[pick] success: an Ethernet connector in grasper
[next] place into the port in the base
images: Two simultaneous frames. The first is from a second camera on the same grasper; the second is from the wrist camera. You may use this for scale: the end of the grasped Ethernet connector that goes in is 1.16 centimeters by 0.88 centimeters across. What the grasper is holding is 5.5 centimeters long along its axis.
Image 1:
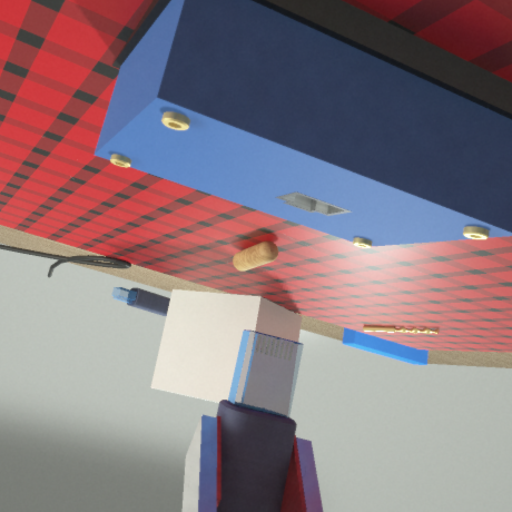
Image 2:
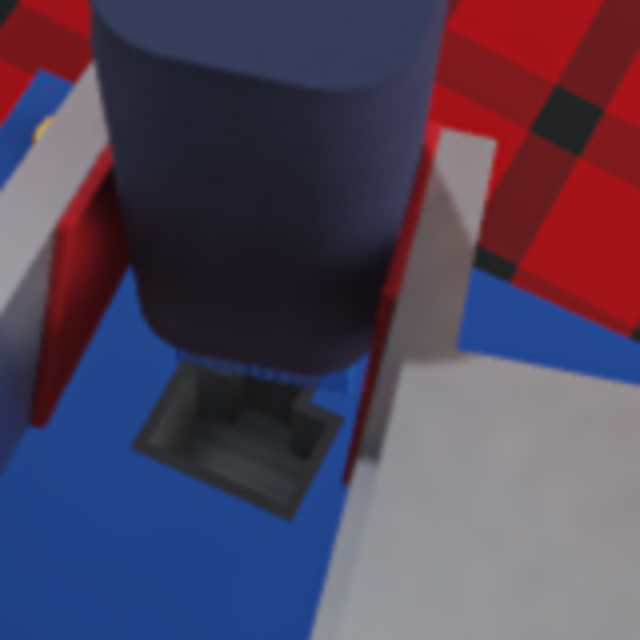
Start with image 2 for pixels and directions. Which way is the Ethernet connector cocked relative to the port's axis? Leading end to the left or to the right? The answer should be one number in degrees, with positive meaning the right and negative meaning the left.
0
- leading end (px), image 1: (273, 336)
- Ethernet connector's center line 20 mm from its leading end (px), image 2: (276, 228)
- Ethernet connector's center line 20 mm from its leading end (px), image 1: (252, 435)
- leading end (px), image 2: (275, 333)
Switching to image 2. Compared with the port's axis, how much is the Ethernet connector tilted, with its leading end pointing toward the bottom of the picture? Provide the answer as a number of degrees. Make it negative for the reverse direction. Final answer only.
0
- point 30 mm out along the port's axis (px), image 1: (286, 338)
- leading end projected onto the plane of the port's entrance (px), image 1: (301, 200)
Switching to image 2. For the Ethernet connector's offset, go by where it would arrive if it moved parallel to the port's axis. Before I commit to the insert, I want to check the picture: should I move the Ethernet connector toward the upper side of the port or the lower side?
Move it toward the upper side in the picture.
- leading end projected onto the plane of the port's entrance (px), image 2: (274, 448)
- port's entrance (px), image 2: (239, 432)
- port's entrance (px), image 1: (313, 204)
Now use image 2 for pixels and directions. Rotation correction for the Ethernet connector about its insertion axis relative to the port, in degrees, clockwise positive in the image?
+14
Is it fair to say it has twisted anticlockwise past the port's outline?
Yes
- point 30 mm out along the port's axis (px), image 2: (233, 316)
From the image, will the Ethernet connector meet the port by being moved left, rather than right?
Yes
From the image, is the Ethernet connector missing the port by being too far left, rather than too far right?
No
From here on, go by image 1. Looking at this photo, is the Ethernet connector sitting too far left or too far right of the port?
It's sitting too far left.
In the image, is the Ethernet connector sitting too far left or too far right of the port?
Left
